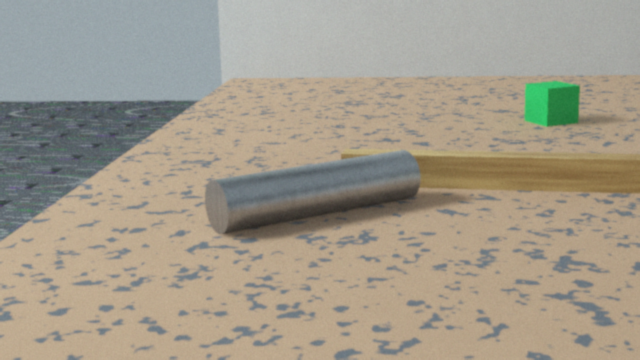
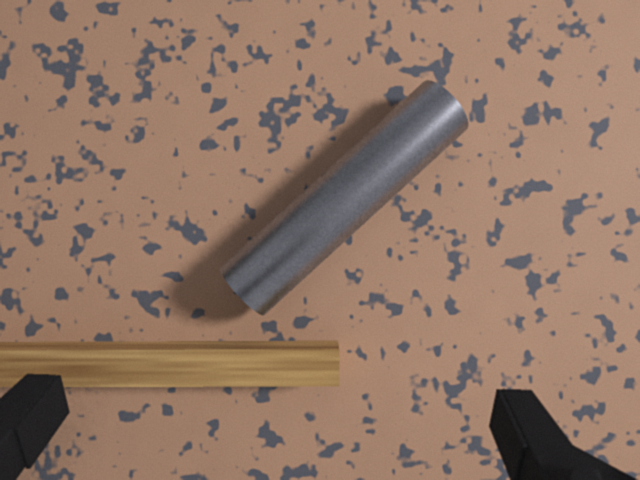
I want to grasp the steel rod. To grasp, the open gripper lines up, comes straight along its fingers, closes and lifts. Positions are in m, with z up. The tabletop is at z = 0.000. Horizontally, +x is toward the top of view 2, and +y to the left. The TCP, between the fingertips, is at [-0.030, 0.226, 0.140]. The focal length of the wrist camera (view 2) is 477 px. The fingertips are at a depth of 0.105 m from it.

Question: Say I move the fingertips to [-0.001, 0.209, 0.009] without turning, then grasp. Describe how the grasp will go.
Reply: A finger hits the steel rod on the way in.

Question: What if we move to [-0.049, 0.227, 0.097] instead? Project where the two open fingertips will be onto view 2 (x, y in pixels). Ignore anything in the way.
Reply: [135, 411] and [438, 421]

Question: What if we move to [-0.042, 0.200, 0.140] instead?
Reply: [181, 447] and [612, 461]

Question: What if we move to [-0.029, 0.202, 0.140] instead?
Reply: [172, 389] and [601, 402]

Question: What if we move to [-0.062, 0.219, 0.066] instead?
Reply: [189, 420] and [441, 428]

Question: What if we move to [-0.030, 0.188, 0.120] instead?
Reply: [251, 372] and [613, 383]

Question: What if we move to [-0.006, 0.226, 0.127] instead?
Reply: [97, 282] and [472, 292]

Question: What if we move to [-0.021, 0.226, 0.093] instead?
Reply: [147, 321] and [440, 330]
